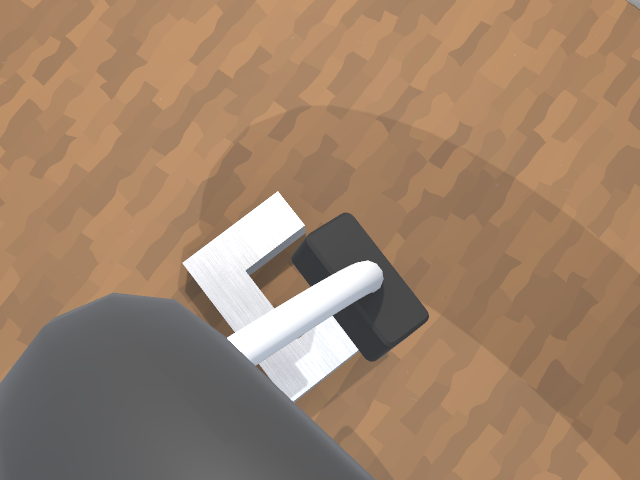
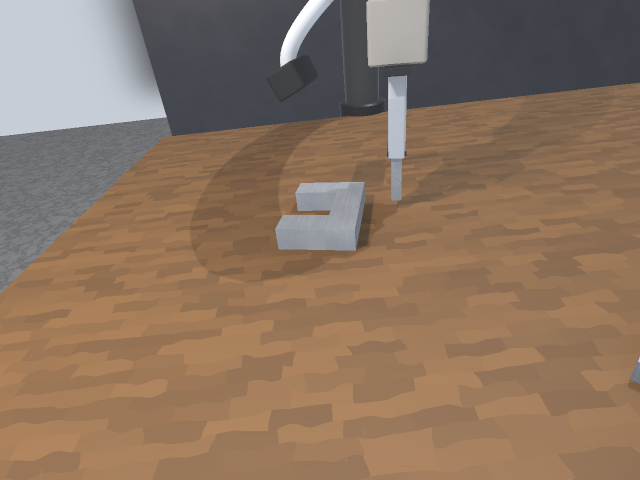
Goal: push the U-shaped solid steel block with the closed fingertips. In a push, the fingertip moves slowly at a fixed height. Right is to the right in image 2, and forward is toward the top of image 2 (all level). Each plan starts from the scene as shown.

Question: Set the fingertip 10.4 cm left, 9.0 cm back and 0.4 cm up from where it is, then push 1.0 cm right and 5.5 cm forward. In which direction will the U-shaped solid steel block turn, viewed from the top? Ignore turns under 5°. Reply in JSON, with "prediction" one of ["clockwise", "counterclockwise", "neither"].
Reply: {"prediction": "clockwise"}

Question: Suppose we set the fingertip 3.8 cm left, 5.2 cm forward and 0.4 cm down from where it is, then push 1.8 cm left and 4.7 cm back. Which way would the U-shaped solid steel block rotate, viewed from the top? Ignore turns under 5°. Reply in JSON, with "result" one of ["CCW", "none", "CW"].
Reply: {"result": "none"}

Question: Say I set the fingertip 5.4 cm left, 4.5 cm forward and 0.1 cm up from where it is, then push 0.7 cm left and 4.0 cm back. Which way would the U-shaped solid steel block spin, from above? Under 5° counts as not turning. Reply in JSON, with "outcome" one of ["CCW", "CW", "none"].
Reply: {"outcome": "none"}

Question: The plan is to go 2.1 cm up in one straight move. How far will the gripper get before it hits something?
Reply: All the way

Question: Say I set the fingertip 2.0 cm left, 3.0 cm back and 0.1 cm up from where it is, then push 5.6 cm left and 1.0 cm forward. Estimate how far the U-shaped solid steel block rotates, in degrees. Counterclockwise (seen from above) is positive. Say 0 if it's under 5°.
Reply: 0

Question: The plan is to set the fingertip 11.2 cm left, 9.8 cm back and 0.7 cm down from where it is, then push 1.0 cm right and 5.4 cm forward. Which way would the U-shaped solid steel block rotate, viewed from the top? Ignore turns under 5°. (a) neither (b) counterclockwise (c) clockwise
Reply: c

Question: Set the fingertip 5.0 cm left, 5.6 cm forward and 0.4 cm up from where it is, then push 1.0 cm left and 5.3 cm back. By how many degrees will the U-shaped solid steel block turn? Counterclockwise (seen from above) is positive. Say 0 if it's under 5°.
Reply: 0

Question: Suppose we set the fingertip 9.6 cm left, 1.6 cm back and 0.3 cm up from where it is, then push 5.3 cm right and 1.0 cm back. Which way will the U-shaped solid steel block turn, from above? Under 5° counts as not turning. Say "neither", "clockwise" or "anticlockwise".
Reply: neither

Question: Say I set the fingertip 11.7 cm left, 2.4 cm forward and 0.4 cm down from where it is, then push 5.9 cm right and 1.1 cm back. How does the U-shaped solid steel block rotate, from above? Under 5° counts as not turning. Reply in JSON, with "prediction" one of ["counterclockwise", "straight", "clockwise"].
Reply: {"prediction": "clockwise"}

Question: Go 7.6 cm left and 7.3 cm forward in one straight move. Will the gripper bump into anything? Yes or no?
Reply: Yes
